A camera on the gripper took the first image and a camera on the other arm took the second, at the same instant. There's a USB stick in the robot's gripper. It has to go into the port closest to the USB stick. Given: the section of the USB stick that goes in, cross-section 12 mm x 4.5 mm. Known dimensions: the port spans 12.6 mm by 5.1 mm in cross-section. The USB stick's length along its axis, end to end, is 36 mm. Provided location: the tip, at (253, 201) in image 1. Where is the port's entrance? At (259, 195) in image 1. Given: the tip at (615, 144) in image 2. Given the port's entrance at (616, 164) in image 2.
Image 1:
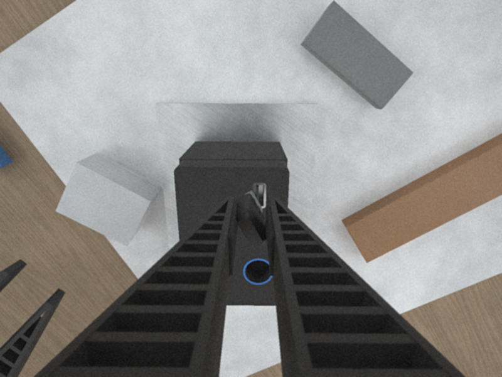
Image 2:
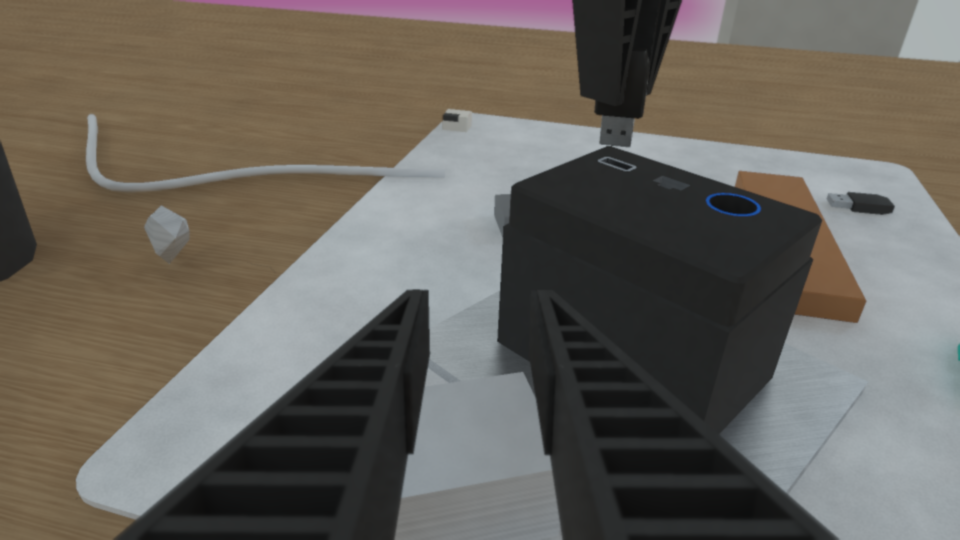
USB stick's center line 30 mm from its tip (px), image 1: (251, 226)
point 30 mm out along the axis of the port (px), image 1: (260, 218)
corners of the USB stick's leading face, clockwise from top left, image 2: (600, 140), (631, 143), (630, 148), (598, 144)
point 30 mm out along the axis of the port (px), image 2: (628, 88)
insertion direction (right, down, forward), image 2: [-0.03, 0.85, 0.53]
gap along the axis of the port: 9.0 mm
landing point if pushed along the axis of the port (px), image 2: (612, 166)
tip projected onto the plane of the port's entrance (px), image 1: (253, 195)
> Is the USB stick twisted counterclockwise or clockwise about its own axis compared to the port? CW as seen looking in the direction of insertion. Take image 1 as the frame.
counterclockwise
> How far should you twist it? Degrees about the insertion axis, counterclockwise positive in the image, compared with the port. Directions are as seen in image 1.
-29.0
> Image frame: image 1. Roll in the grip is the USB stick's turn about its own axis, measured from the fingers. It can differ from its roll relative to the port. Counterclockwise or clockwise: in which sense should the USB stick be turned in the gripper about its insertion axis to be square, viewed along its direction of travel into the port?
Clockwise
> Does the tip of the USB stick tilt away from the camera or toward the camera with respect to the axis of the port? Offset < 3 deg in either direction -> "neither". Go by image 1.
neither
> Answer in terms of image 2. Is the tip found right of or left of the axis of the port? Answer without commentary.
left
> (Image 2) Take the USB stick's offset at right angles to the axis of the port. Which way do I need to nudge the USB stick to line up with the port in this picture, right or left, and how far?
Right, 1.8 mm
